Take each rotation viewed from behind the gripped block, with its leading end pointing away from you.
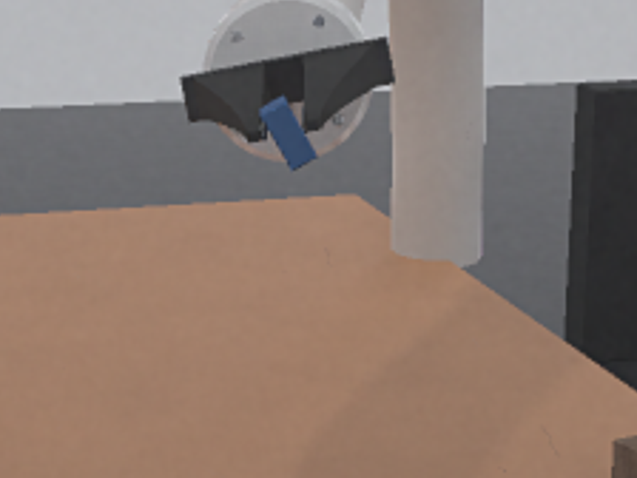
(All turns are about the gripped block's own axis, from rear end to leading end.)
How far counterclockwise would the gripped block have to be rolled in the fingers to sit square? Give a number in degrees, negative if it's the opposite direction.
19
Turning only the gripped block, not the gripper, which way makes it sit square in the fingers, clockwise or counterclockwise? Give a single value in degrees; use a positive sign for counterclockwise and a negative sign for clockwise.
19
